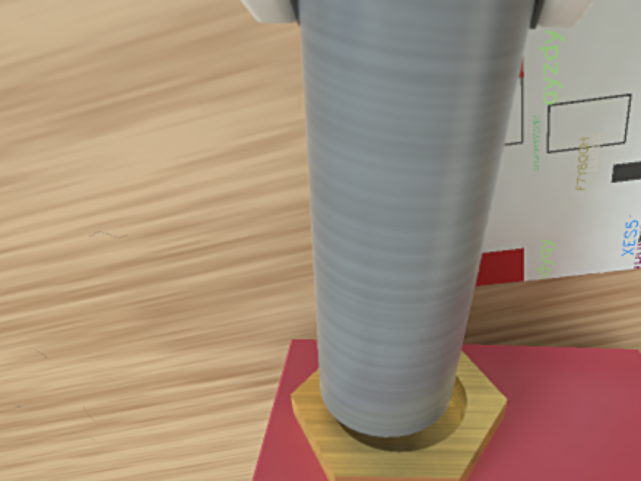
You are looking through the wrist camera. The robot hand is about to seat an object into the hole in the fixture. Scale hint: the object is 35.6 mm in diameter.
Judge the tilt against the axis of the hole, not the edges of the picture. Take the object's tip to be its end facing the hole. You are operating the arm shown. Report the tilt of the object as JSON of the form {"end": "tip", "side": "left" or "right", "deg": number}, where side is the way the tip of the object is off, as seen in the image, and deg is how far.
{"end": "tip", "side": "left", "deg": 3}
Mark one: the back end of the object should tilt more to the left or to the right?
left
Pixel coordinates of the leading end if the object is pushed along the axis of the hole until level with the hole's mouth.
x=387, y=391
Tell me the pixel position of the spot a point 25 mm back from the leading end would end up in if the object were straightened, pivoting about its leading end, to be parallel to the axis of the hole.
x=387, y=310
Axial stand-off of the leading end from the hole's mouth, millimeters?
3.1 mm
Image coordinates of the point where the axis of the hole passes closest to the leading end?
x=400, y=389
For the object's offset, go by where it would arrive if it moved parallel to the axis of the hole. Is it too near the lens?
No
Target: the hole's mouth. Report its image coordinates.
x=400, y=397
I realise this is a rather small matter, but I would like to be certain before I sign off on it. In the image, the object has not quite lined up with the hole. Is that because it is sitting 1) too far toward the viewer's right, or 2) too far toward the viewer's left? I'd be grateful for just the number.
2
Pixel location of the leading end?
x=387, y=383
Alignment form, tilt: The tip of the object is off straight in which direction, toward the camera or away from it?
The tip is off straight by 2° away from the camera.
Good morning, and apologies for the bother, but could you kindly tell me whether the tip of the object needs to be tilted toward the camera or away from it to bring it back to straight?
Toward
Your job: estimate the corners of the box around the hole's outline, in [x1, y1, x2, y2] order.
[332, 352, 467, 451]
